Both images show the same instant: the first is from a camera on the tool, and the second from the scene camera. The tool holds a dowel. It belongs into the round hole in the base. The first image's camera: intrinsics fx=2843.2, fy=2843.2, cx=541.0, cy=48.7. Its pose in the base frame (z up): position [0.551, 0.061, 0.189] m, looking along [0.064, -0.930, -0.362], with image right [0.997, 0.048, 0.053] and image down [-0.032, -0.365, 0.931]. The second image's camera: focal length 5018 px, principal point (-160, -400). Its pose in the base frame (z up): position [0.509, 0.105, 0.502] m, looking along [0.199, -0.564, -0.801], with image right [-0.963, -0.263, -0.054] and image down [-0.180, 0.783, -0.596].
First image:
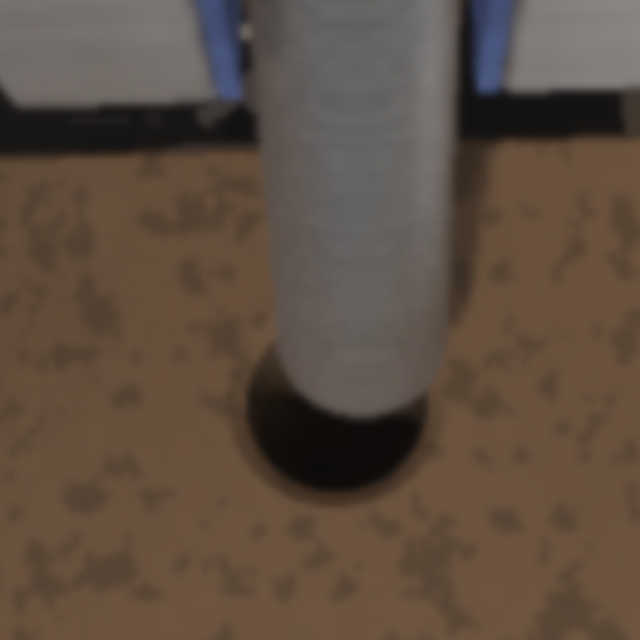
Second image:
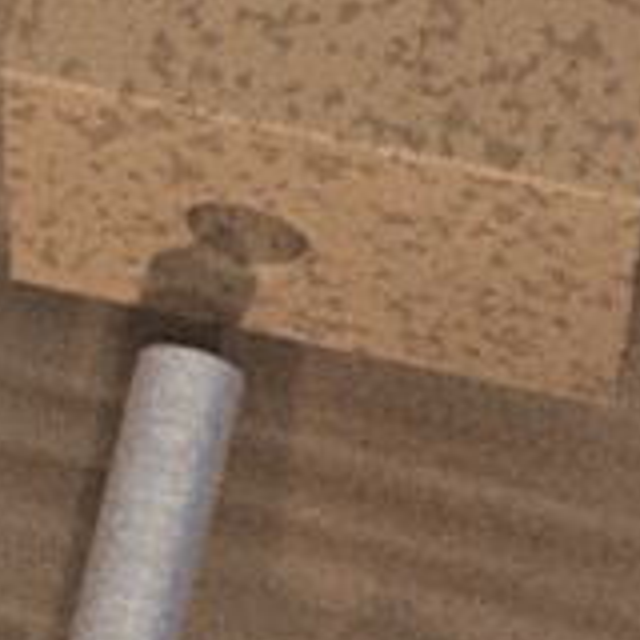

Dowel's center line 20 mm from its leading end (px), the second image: (132, 611)
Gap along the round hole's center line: 11.8 mm
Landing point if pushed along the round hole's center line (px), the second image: (224, 238)
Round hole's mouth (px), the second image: (243, 242)
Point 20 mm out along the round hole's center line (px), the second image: (187, 464)
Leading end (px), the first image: (362, 337)
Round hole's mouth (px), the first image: (336, 399)
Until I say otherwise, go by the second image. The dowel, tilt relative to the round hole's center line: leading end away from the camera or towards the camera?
Towards
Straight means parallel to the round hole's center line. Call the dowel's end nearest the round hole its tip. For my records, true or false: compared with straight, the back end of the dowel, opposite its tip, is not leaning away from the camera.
False
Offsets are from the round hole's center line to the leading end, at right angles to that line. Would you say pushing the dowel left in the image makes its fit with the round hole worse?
Yes
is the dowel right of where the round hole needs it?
no
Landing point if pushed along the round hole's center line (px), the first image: (364, 396)
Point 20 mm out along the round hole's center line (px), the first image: (328, 293)
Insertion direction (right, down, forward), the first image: [-0.05, 0.36, 0.93]
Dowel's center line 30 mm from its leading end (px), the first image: (355, 33)
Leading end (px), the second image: (191, 367)
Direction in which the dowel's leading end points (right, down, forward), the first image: [-0.04, 0.50, 0.86]
